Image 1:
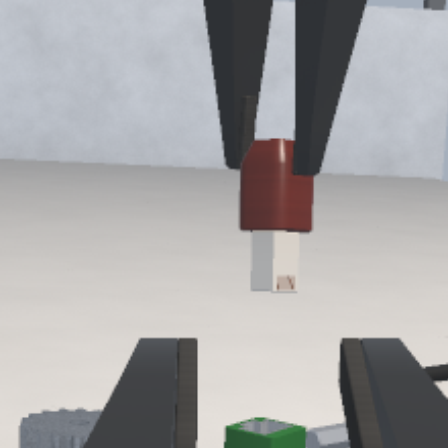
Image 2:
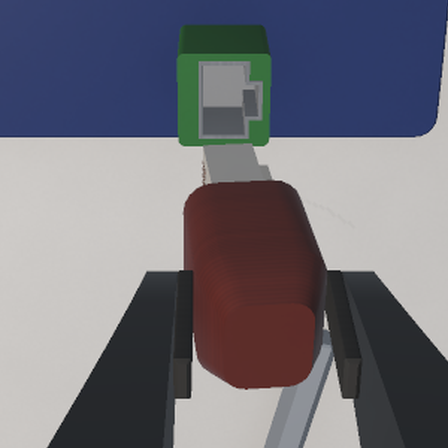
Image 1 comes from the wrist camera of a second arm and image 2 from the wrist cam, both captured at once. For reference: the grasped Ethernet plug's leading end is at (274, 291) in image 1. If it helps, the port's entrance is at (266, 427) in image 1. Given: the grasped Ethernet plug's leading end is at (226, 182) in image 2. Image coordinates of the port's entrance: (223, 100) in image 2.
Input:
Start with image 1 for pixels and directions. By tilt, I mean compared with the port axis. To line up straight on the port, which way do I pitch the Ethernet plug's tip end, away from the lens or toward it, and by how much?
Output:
Away from the lens, 8°
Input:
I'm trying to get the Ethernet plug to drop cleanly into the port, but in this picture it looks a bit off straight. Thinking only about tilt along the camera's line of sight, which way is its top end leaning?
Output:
Away from the camera
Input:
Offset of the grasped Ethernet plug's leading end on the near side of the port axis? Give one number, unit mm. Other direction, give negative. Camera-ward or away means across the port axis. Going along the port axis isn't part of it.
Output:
+0.1
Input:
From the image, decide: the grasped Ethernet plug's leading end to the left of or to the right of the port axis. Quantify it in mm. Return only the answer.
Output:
right, 0.1 mm
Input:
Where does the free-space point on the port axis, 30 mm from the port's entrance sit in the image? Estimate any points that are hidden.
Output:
(273, 311)
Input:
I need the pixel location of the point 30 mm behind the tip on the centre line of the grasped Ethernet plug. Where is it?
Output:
(277, 171)
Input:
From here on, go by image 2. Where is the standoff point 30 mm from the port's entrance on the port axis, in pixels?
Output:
(226, 168)
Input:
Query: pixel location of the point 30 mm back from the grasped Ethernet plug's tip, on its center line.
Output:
(258, 307)
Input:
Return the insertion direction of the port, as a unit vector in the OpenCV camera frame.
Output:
[0.00, -0.46, 0.89]
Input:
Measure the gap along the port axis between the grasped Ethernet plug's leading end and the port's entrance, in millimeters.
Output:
35.1 mm
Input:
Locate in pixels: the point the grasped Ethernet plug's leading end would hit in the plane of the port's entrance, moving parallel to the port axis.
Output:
(223, 100)
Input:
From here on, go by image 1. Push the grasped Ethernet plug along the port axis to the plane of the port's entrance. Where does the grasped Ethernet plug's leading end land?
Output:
(266, 427)
